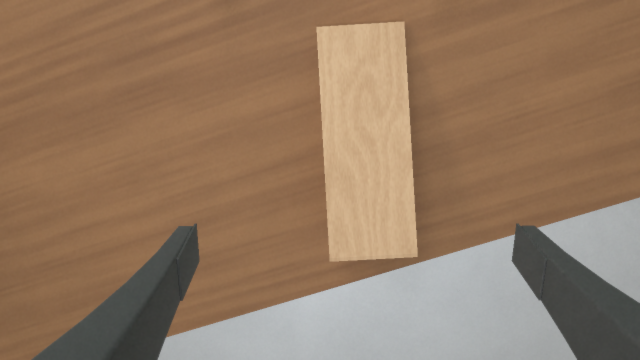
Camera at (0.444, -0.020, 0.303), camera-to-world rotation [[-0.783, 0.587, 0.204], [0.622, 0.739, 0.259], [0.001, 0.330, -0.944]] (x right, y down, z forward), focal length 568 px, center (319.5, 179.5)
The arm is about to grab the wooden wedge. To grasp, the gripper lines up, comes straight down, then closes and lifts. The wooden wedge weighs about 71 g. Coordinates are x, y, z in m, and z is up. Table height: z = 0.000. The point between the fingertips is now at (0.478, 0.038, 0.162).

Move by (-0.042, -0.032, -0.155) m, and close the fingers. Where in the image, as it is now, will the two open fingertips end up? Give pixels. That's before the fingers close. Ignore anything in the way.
(278, 15) and (450, 15)

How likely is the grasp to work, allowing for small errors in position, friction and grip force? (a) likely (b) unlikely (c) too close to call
b

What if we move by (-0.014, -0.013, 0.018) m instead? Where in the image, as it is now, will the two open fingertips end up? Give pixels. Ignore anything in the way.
(189, 202) and (560, 202)

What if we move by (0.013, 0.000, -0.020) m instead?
(180, 238) and (457, 237)
